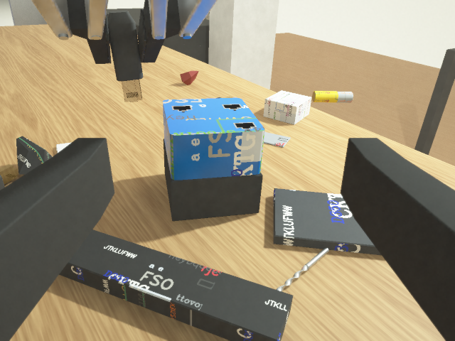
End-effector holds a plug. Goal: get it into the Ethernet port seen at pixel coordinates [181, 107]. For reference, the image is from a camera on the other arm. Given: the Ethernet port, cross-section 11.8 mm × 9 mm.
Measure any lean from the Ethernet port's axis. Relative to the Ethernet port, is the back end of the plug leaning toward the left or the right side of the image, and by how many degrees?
Toward the left side, 5 degrees
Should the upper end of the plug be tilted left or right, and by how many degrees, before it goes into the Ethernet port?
Right, 5 degrees
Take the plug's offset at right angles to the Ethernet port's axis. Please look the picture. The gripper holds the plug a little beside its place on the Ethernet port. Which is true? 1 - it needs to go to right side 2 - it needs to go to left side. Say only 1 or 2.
1
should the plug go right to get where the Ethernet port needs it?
yes
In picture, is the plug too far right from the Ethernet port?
No
